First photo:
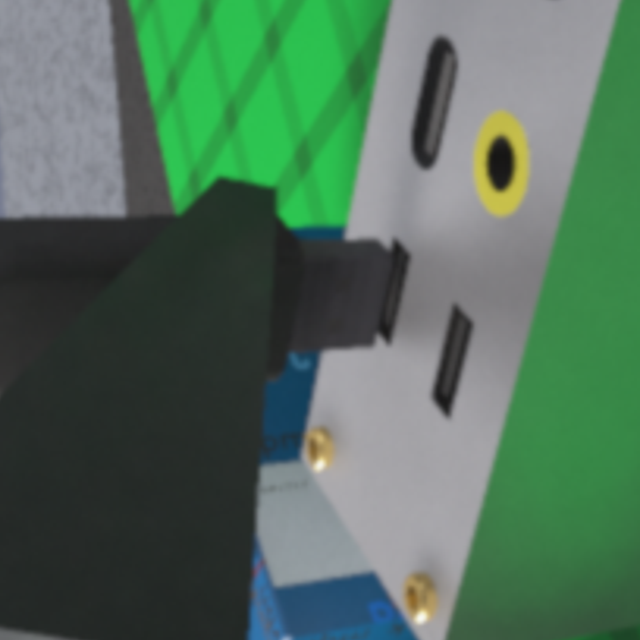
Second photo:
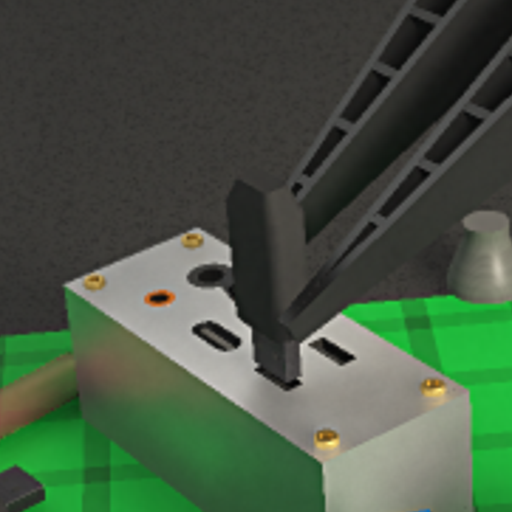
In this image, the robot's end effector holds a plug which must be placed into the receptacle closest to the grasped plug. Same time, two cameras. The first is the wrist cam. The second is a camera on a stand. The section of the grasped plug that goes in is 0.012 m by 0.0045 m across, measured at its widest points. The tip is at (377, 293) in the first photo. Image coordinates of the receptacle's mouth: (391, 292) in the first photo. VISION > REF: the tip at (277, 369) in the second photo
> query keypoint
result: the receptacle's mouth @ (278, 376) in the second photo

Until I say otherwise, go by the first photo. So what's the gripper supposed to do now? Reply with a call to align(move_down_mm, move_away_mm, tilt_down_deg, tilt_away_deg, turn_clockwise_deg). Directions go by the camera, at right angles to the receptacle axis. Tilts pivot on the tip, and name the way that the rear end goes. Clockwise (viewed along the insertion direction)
align(0.0, 0.1, 0, 0, 0)
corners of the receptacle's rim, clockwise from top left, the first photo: (393, 235), (411, 254), (390, 348), (373, 327)
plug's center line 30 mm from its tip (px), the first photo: (117, 305)
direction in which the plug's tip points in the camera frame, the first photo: [0.86, -0.05, 0.51]
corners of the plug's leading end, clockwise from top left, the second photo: (253, 362), (269, 354), (302, 376), (286, 383)
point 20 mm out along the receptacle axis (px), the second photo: (272, 299)
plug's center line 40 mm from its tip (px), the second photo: (264, 212)
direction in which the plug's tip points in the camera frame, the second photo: [0.13, 0.86, 0.50]
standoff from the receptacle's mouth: 1.9 mm
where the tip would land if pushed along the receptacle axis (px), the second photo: (278, 376)
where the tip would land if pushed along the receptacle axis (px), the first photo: (392, 292)

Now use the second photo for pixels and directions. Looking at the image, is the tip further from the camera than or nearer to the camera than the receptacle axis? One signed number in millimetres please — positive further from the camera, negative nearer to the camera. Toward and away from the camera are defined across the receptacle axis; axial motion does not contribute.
0.0
